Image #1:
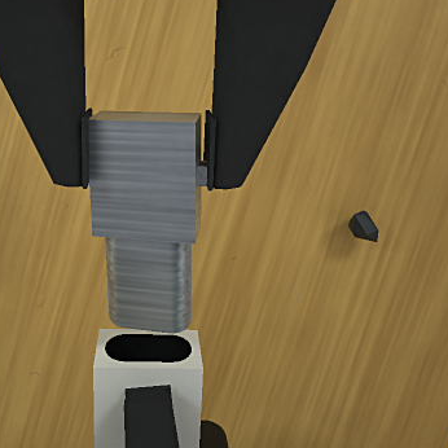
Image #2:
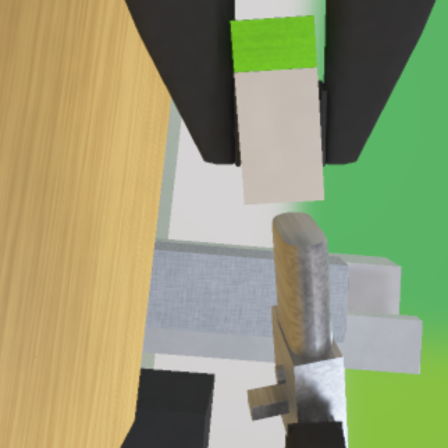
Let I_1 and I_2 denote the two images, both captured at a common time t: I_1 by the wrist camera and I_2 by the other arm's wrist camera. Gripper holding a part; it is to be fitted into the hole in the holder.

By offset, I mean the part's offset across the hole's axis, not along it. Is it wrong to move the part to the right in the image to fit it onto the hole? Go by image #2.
Yes
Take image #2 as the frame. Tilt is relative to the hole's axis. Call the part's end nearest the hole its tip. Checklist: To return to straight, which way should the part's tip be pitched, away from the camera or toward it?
The tip should be pitched 2° away from the camera.
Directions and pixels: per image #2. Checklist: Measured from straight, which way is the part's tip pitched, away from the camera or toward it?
The tip is pitched 2° toward the camera.
